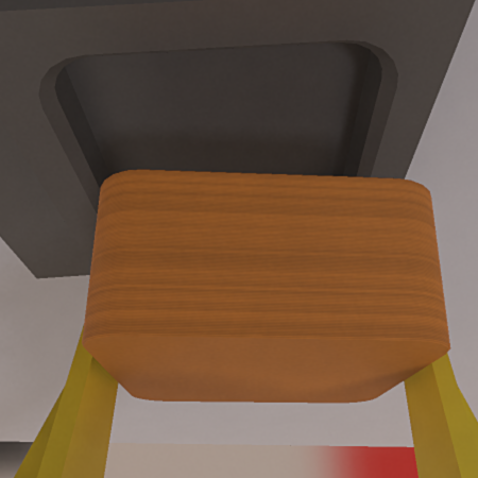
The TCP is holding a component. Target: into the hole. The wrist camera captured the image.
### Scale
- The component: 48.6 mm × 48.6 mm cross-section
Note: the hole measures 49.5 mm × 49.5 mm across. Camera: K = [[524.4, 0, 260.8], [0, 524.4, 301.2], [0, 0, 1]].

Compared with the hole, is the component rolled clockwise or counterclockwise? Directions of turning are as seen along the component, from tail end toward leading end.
Clockwise
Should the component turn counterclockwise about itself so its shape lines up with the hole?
Yes
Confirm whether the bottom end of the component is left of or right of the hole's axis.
Right
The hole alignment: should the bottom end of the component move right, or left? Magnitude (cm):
0.48 cm left
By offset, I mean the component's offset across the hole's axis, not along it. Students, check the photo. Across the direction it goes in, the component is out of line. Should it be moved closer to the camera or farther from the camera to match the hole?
Closer
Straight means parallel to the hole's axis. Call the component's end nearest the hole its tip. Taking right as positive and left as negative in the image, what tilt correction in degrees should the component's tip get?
-4°
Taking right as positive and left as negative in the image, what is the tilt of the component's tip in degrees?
4°
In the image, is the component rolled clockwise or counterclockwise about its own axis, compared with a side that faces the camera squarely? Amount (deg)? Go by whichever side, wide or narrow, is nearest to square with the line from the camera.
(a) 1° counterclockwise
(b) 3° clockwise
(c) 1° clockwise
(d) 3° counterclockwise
b
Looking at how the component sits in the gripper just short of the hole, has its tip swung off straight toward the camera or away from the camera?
Its tip has swung 4° toward the camera.
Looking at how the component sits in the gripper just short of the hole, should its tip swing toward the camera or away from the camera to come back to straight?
Its tip should swing 4° away from the camera.
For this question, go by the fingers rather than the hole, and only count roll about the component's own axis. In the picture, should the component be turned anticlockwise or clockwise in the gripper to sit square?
anticlockwise
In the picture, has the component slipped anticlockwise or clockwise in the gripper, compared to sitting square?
clockwise
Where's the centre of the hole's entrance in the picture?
x=228, y=172
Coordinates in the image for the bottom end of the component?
x=260, y=250
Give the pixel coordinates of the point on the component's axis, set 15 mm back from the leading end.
x=260, y=330
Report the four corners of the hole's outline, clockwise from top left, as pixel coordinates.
x=37, y=70, x=394, y=49, x=344, y=235, x=124, y=250
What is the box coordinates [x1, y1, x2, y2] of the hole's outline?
[37, 49, 394, 250]
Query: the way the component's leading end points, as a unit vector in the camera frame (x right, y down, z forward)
[0.00, -0.94, 0.34]
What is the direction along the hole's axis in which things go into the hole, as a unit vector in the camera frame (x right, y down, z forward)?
[-0.08, -0.91, 0.41]
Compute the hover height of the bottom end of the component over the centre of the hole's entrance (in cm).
1.37
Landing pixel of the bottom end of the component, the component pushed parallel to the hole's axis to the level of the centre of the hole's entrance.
x=255, y=187
